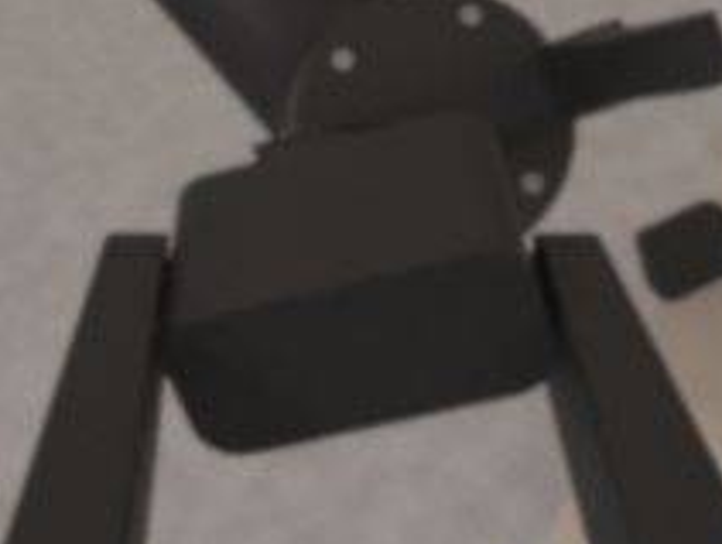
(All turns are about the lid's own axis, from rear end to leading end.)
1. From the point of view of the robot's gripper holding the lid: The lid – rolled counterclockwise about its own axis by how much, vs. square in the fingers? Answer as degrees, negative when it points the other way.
18
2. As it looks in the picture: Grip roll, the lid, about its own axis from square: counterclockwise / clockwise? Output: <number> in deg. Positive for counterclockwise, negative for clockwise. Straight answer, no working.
18
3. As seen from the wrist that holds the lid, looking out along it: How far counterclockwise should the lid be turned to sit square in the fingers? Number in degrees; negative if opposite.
-18
